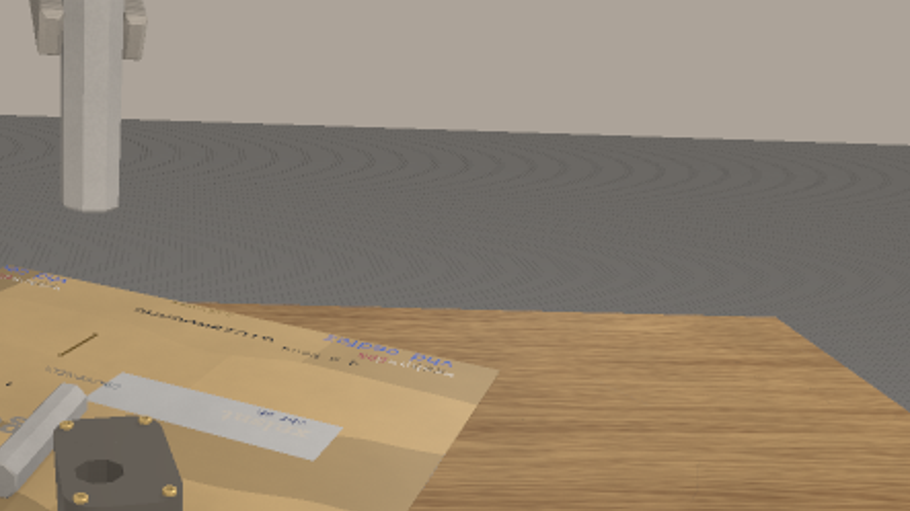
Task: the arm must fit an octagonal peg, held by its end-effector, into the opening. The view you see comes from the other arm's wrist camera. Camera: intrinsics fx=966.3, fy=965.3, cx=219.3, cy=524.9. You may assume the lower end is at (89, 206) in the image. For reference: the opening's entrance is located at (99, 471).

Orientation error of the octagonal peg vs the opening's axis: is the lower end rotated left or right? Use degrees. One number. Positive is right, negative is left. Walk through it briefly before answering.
Lower end at (89, 206)
50 mm back along its center line: (92, 14)
If it were straight, that would be at (82, 13)
The difference has a component of 9.5 px right
At about 3.8 px/mm, that's 9.5 / 3.8 = 2.5 mm
Its top leans asin(2.5 / 50) = 3° that way, so its lower end points left
Answer: -3
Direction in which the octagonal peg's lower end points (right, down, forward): [-0.08, 0.85, 0.52]
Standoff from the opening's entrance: 88.4 mm
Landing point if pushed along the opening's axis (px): (99, 469)
